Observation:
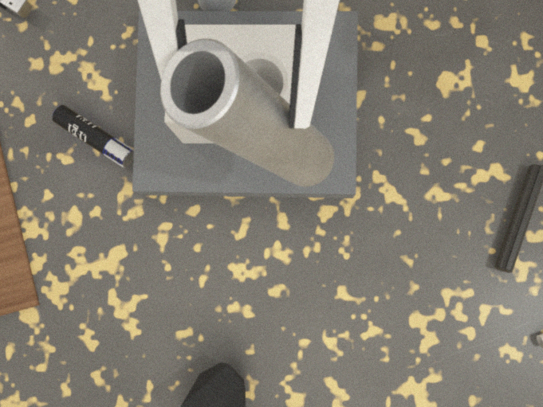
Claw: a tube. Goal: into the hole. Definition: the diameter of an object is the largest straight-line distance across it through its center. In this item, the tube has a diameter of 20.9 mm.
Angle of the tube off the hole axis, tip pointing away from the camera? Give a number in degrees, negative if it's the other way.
-2
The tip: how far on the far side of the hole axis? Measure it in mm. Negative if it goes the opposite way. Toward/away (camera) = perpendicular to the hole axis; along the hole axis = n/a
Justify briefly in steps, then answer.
Tip at (307, 159), hole at (258, 80)
Gap along the axis ≈ 20.1 mm
Pushed straight in, it lands at (306, 170)
Its miss has a component of 94.6 px nearer to the camera
Scale that way ≈ 2.33 px/mm
Offset = 94.6 / 2.33 = 40.6 mm
Answer: -40.6
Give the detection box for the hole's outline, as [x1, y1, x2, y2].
[233, 56, 283, 105]
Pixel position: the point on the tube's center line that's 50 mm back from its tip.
(250, 119)
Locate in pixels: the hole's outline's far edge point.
(255, 56)
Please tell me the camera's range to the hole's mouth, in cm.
21.9 cm
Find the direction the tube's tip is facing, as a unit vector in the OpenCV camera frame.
[0.37, 0.05, 0.93]
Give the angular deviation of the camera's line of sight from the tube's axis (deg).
23°
